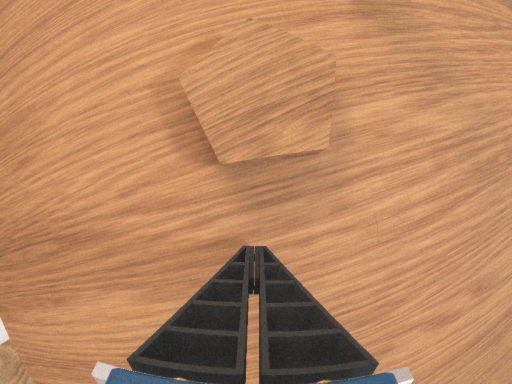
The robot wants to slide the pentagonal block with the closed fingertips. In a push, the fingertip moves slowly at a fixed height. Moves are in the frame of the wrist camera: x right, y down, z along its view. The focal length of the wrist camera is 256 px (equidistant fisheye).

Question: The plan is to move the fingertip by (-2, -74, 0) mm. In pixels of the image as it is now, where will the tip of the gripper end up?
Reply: (251, 112)

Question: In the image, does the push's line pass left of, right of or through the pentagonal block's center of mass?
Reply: Left of it

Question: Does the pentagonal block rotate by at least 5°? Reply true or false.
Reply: true

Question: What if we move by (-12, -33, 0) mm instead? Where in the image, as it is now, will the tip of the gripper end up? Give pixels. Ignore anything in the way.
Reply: (230, 191)

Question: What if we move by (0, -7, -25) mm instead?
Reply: (254, 251)

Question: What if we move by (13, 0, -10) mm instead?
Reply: (280, 258)

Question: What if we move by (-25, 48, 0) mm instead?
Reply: (211, 332)
